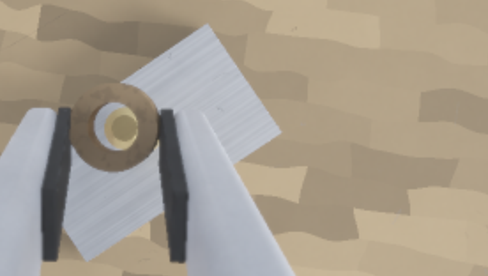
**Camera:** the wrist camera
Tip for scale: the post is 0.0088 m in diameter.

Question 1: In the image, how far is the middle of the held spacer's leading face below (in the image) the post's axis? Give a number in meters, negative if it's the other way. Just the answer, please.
0.000

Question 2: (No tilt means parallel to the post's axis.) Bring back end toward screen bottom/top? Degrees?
Toward screen top, 5°

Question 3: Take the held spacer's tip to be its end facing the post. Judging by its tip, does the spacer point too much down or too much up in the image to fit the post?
up

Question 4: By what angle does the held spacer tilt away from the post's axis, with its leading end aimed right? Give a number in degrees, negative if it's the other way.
3

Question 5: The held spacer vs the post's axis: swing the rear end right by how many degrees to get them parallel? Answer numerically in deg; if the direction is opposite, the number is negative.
3

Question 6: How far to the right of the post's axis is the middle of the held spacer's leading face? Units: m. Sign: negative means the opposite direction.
0.000

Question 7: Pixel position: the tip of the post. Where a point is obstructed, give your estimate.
(124, 128)

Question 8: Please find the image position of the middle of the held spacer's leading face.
(118, 126)

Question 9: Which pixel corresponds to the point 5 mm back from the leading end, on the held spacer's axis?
(114, 127)

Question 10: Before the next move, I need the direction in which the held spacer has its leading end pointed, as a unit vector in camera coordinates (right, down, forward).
[0.15, -0.08, 0.99]

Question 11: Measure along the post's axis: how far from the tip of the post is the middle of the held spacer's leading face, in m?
Unclear from nearly end-on: roughly 0.006 to 0.025 m. A side view would help.

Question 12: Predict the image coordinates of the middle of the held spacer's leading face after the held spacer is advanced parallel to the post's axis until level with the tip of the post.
(124, 128)

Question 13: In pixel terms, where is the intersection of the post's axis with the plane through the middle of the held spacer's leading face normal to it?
(118, 125)

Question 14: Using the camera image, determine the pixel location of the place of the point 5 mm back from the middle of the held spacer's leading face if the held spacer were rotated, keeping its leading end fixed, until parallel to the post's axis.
(115, 124)

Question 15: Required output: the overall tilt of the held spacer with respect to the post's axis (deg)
6°
